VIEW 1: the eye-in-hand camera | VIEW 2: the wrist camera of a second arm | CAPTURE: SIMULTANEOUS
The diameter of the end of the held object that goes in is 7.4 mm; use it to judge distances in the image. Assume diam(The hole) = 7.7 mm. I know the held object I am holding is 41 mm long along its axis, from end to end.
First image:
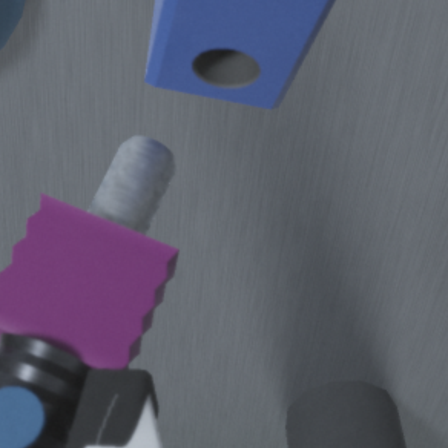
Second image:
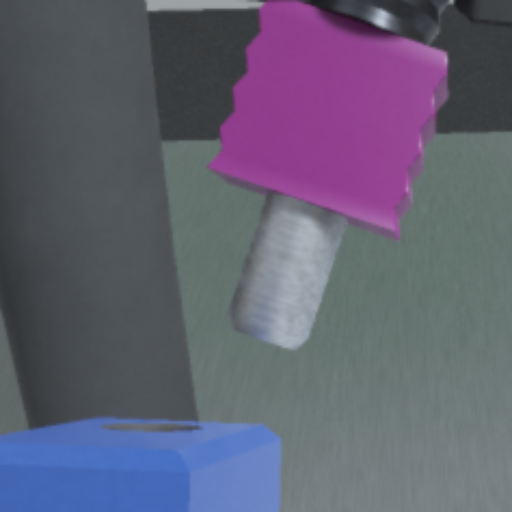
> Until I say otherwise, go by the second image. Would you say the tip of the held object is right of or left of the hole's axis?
Right
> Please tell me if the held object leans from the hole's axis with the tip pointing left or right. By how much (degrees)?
Left, 16.6°
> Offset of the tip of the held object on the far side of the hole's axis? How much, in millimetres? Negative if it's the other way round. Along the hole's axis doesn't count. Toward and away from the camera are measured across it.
7.1
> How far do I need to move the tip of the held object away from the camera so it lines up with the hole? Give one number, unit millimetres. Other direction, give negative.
-7.1
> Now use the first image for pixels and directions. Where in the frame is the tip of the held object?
(152, 150)
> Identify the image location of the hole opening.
(226, 69)
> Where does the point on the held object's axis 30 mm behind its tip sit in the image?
(45, 370)
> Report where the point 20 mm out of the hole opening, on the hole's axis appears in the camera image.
(212, 222)
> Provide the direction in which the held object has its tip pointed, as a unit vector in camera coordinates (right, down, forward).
[0.34, -0.86, 0.37]
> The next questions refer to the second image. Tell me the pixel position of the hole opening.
(151, 427)
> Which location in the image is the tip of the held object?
(263, 339)
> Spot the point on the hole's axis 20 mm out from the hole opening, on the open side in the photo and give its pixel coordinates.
(156, 183)
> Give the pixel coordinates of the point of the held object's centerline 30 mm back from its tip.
(369, 20)
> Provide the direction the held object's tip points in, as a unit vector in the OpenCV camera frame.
[-0.32, 0.95, 0.03]
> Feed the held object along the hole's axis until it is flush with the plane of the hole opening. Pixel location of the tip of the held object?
(261, 422)
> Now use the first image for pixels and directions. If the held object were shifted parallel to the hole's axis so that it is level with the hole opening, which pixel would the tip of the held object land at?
(158, 98)
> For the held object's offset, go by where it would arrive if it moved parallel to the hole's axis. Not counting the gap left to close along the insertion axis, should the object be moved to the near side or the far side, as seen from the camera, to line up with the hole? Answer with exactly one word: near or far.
near
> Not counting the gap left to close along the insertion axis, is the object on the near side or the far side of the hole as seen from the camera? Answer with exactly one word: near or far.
far
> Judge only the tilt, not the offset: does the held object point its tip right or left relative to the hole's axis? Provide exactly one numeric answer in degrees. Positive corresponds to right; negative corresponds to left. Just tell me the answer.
16.7
